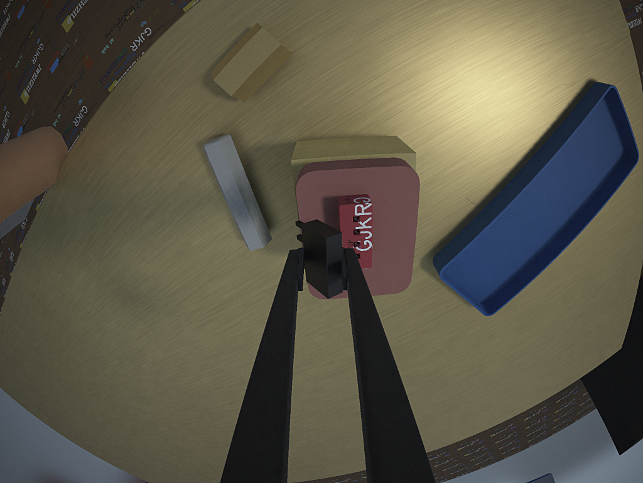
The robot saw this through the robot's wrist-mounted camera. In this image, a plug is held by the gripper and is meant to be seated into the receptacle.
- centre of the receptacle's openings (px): [356, 238]
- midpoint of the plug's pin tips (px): [299, 243]
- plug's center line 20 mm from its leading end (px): [320, 257]
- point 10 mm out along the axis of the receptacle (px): [358, 248]
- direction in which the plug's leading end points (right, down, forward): [-0.57, -0.34, 0.75]
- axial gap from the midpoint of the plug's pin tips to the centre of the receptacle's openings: 4 mm
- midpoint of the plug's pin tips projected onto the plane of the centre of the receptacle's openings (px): [299, 239]

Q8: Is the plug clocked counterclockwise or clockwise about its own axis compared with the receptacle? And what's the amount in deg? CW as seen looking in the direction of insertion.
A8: 3.2° clockwise

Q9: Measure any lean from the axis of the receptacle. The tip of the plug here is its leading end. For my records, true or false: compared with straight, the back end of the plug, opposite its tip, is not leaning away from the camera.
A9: True

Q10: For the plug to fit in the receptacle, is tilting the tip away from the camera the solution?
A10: No

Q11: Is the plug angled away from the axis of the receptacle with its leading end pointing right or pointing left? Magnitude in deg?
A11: 34.3° left
